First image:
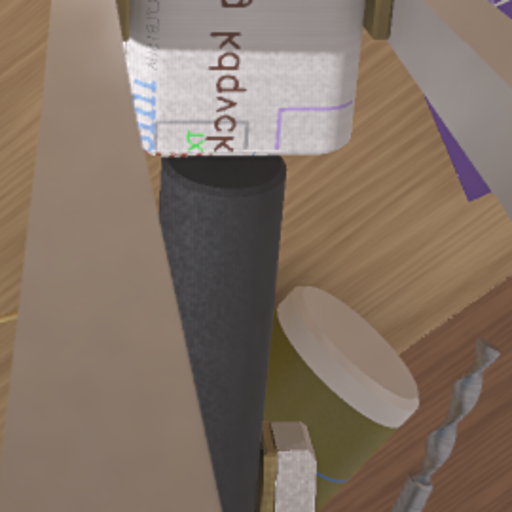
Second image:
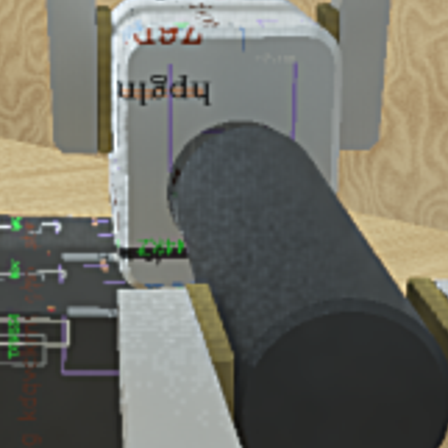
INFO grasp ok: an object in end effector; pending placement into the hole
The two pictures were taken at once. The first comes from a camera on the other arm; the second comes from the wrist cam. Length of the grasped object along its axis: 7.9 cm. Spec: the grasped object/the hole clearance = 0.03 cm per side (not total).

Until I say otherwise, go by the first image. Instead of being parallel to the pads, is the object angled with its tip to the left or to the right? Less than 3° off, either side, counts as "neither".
neither

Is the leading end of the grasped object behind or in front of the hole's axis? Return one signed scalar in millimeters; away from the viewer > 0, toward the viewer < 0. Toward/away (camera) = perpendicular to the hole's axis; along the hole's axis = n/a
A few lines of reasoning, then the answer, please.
The first image: tip at (223, 158), hole at (226, 84)
The second image: tip at (248, 197), hole at (238, 191)
Let g be the gap along the axis, d the offset away from the first image's camera, and s the offset to the right in the first image
s ≈ 0.3 mm
In the first image it looks 11.9 mm out along the axis: 0.9 g - 0.44 d = 11.9
In the second image it looks 1.3 mm out along the axis: 0.26 g + 0.93 d + 0.26 s = 1.3
Solving: g = 12.2 mm, d = -2.1 mm
Answer: -2.1

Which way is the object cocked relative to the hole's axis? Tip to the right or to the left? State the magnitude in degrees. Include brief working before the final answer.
Tip at (223, 158)
50 mm back along its center line: (206, 404)
If it were straight, that would be at (209, 404)
The difference has a component of 2.7 px to the left
At about 5.68 px/mm, that's 2.7 / 5.68 = 0.5 mm
Its tail end leans asin(0.5 / 50) = 1° that way, so its tip points to the right
Answer: right, 1°
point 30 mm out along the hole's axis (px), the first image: (216, 244)
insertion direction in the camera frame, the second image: [-0.05, -0.32, 0.94]
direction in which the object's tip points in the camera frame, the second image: [-0.04, -0.32, 0.95]
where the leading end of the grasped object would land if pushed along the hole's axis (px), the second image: (238, 177)
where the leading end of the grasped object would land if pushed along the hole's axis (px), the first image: (227, 90)
